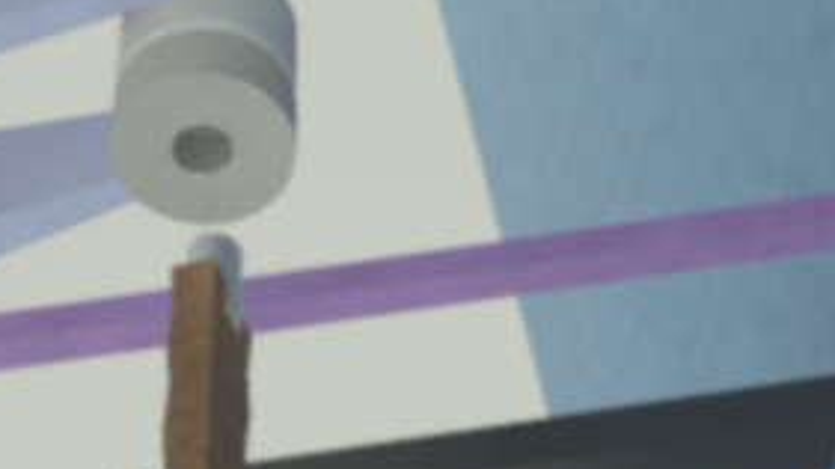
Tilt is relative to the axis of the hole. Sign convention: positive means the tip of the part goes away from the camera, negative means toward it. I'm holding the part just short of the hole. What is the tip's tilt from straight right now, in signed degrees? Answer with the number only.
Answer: -5
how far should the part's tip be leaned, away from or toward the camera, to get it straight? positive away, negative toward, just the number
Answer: +5°
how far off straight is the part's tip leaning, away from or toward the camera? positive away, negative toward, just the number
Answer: -5°
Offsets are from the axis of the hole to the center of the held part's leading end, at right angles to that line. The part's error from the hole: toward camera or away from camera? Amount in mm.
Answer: Toward camera, 5.3 mm.
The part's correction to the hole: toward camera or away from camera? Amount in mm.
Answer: Away from camera, 5.3 mm.
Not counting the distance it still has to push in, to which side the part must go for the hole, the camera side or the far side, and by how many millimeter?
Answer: To the far side, 5.3 mm.
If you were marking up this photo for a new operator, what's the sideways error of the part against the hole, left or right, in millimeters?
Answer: Right, 1.6 mm
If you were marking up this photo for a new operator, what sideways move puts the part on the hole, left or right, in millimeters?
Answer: Left, 1.6 mm
